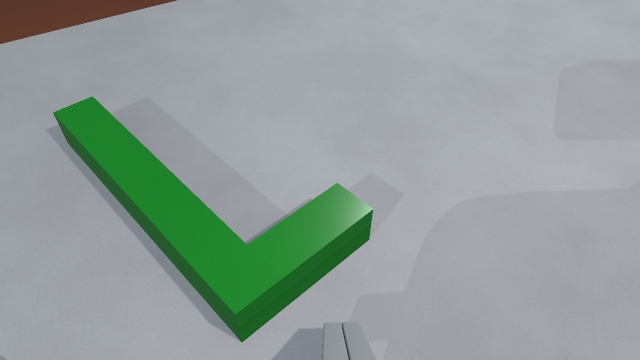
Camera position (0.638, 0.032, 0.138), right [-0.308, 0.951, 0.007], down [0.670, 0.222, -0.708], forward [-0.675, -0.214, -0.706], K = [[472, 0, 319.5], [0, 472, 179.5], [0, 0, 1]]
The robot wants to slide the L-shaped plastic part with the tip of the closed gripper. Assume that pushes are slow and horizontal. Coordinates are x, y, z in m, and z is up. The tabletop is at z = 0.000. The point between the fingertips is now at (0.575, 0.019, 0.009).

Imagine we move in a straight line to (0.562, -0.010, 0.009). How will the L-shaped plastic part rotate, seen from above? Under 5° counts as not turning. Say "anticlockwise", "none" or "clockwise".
none

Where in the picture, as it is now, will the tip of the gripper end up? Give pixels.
(266, 276)

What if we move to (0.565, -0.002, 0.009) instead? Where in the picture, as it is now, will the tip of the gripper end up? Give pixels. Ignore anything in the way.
(285, 290)
